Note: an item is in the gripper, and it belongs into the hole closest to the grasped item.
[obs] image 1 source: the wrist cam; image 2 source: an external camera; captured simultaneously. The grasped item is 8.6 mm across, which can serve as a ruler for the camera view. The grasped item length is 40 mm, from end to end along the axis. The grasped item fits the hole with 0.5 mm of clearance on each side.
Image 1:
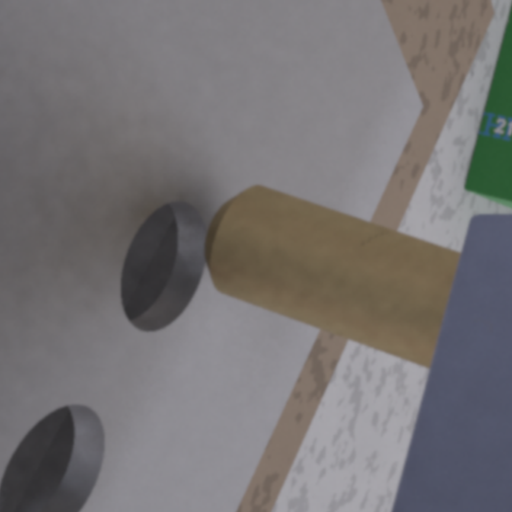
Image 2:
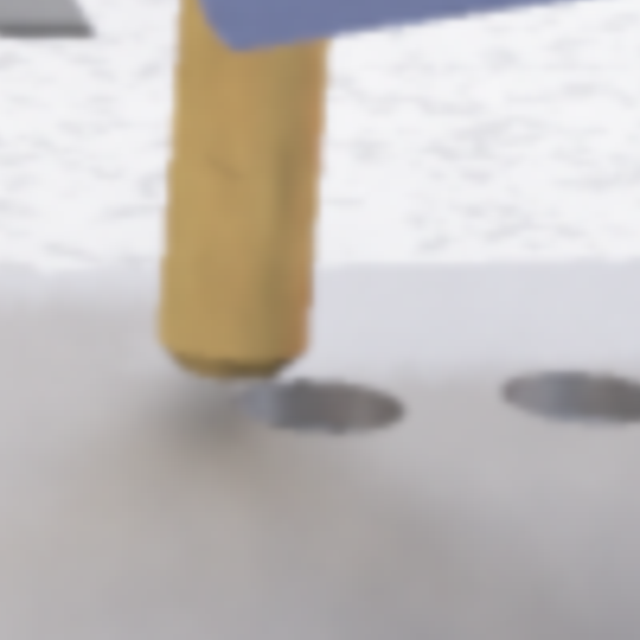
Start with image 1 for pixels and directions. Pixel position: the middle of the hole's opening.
(166, 266)
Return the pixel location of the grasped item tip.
(225, 233)
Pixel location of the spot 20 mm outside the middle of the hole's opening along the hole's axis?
(420, 340)
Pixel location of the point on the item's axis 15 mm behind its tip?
(407, 297)
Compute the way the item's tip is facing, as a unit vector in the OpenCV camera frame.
[-0.93, -0.31, 0.19]
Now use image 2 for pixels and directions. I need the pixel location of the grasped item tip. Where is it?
(230, 370)
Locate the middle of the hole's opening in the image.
(319, 405)
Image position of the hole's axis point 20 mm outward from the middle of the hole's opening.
(344, 58)
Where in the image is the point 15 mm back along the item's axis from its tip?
(249, 105)
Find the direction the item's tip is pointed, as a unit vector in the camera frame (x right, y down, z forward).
[-0.07, 0.97, 0.25]
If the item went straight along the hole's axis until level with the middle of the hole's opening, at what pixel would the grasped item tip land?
(229, 393)
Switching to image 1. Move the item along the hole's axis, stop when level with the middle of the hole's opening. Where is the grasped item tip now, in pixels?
(209, 229)
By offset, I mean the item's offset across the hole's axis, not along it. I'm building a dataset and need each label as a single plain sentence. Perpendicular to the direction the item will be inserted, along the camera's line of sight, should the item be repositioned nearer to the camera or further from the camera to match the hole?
It should be repositioned nearer to the camera.
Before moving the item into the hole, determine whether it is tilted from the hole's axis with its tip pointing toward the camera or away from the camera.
Toward
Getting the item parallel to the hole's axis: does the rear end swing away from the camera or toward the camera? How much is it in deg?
Toward, 4°
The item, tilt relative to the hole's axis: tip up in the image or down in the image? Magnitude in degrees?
Up, 3°
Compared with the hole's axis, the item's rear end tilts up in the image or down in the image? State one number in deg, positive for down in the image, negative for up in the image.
3
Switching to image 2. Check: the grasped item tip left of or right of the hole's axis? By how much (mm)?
Left, 5.1 mm
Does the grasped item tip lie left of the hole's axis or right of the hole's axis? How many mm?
Left, 5.1 mm
